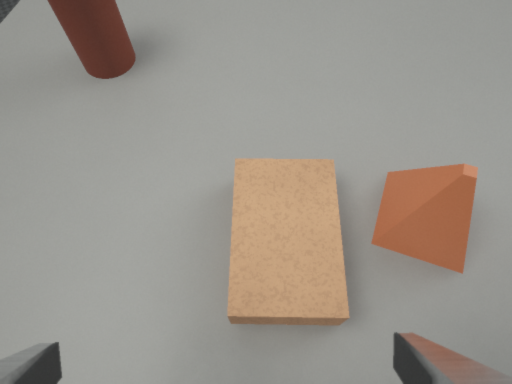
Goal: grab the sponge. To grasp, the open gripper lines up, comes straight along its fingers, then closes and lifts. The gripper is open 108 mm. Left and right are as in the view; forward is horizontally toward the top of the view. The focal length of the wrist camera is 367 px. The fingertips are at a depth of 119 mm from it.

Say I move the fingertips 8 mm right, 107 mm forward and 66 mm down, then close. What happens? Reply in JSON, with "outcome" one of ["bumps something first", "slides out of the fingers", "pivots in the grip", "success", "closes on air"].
{"outcome": "success"}

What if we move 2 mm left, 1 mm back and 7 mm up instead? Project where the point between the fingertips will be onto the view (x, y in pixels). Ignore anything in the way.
[219, 356]

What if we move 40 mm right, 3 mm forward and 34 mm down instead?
[332, 353]
